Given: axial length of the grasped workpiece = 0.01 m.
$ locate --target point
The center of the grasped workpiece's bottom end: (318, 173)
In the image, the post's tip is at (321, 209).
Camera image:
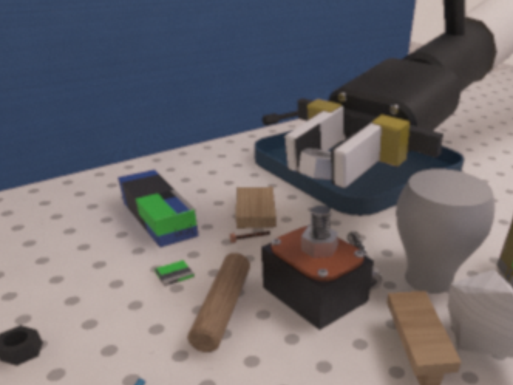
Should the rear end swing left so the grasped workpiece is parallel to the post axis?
Yes
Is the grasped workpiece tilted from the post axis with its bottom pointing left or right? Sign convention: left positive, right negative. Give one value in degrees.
+7
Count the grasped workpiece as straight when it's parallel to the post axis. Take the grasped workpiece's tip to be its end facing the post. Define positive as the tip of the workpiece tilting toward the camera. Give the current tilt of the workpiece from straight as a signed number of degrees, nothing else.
9
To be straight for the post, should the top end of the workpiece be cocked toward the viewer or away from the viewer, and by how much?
Toward the viewer, 9°
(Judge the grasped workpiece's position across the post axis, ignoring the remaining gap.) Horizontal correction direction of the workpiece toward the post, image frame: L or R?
R
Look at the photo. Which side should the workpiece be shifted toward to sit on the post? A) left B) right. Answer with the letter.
B
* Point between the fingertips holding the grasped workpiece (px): (314, 162)
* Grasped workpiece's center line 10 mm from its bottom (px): (321, 154)
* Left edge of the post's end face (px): (311, 209)
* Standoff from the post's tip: 23 mm
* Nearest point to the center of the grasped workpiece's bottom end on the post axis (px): (322, 171)
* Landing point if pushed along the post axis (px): (317, 212)
